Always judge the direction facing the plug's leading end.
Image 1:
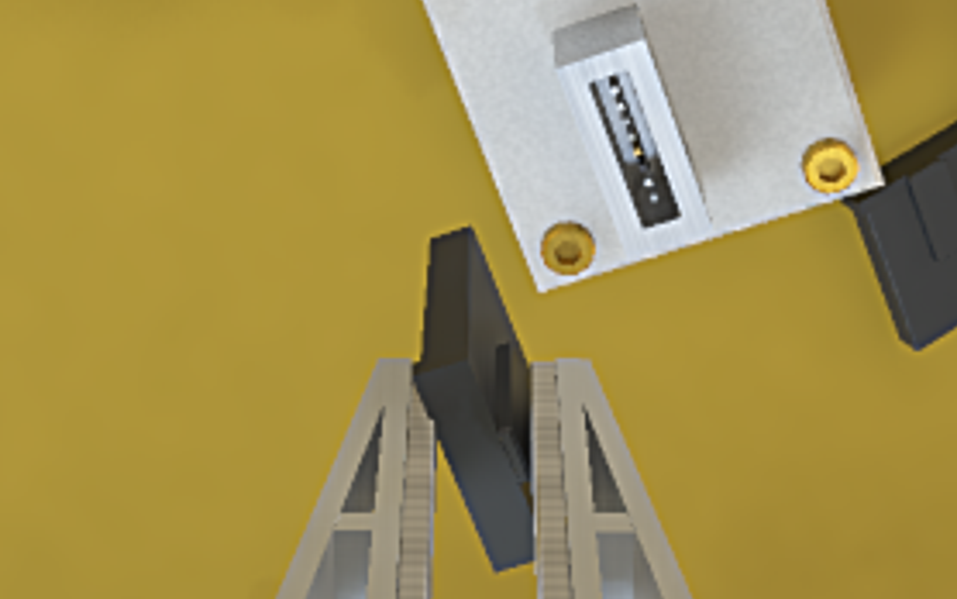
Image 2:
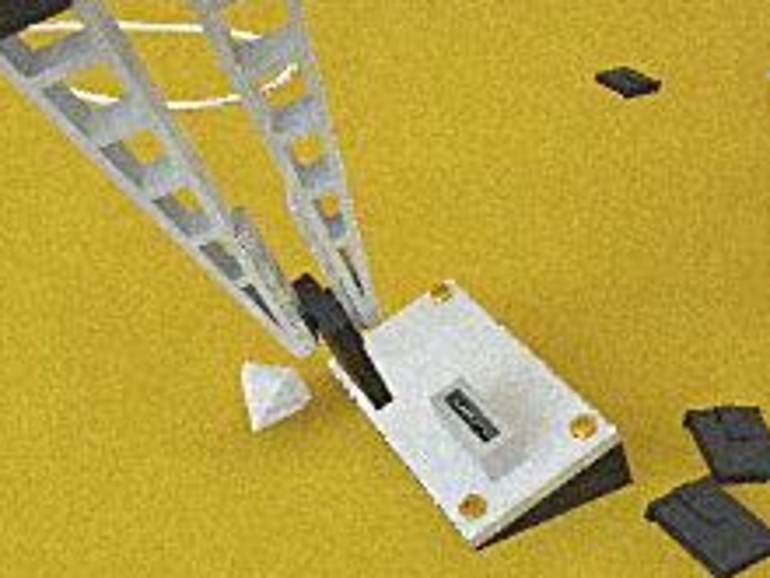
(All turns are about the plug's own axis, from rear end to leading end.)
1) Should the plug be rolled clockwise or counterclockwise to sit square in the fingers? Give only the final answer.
counterclockwise
